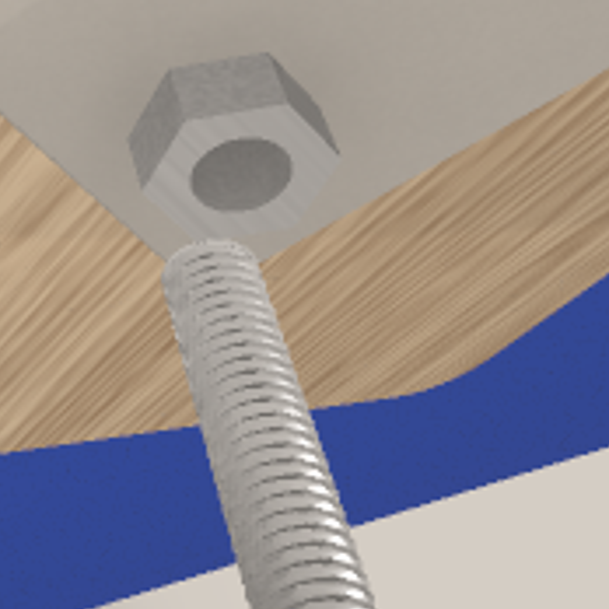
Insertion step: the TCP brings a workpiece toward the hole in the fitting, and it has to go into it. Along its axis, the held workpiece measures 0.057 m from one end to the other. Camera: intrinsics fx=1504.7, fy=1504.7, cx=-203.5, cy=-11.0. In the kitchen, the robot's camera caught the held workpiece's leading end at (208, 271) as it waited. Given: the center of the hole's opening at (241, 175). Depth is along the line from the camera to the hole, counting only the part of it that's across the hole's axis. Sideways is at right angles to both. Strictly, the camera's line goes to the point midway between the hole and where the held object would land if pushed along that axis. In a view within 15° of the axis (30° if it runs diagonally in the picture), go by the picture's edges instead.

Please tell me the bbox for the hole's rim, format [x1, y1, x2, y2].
[190, 138, 292, 211]

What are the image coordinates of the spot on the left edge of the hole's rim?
(191, 189)

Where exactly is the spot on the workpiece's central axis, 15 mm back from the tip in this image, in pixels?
(255, 424)

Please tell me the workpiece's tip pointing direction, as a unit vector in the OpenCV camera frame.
[-0.01, -0.59, 0.81]

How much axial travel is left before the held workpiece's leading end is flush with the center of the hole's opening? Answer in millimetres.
11.6 mm

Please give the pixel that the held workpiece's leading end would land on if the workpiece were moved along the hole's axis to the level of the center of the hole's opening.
(178, 172)

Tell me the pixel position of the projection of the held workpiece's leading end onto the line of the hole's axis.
(276, 274)

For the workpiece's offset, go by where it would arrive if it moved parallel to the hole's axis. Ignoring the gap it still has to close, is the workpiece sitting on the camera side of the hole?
Yes

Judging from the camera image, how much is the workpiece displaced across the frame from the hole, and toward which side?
5.0 mm toward the left

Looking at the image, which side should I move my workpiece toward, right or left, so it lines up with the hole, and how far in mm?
Right, 5.0 mm

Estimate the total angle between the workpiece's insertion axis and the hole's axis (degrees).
0°
